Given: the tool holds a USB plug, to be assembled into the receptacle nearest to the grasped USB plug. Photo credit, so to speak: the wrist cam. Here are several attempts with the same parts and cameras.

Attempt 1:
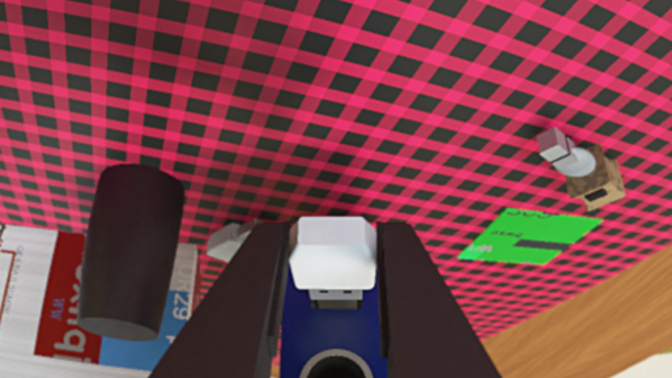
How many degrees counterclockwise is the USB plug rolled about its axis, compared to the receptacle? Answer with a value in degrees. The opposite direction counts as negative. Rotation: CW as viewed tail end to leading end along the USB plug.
0
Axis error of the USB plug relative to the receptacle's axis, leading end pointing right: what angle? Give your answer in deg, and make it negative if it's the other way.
0
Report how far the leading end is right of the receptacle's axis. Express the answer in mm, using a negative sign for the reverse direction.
0.0
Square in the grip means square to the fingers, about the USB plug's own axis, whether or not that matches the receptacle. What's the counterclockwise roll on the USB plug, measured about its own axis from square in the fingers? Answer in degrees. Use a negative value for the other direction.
0
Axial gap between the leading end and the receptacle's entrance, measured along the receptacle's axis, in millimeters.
6.3 mm

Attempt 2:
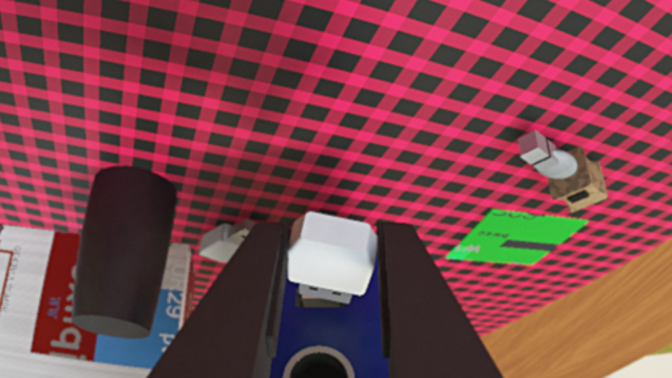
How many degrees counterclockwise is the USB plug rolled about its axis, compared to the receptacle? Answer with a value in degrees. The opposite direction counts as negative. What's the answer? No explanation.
-10
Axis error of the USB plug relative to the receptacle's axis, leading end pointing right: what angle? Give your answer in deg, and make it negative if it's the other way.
-6
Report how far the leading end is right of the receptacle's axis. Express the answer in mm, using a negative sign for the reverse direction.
1.5
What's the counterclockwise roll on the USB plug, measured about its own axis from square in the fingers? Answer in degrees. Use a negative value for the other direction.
-10
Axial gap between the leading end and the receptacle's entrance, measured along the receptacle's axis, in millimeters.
10.6 mm

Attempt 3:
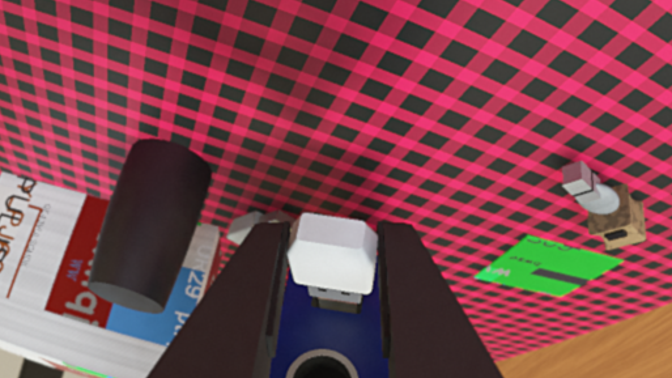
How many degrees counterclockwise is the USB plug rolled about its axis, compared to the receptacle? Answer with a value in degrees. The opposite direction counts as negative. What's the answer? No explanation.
0
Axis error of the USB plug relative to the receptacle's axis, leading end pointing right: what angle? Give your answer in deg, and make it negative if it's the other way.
0
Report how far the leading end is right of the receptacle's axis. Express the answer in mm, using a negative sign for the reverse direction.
0.0
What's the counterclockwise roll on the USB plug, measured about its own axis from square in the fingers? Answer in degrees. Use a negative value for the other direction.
-9
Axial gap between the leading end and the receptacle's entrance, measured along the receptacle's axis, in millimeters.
7.6 mm
